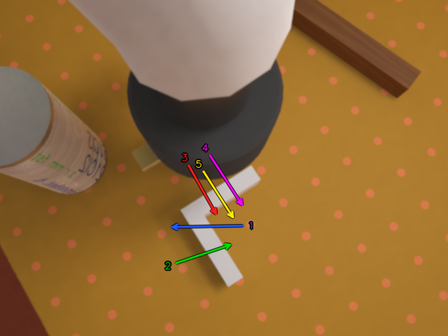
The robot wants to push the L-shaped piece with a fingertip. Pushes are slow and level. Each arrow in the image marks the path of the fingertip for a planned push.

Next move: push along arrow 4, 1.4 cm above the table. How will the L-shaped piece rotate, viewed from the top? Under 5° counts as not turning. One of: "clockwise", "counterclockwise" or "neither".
clockwise
